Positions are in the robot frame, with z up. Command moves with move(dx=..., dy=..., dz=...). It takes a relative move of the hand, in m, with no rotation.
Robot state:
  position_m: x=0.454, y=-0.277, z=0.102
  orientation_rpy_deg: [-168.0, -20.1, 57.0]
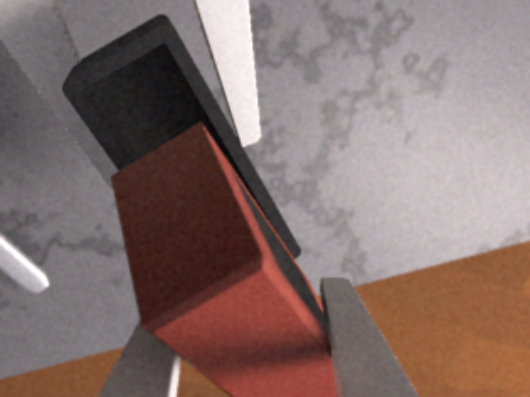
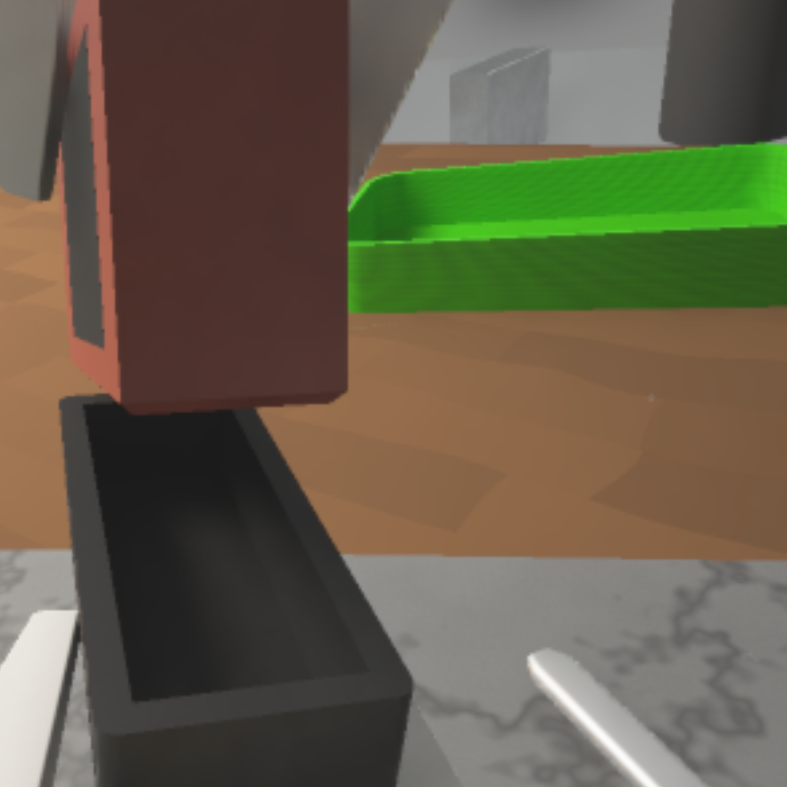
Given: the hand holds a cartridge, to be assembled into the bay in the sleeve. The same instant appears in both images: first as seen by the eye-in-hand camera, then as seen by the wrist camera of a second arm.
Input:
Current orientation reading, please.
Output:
[-168.0, -20.1, 57.0]
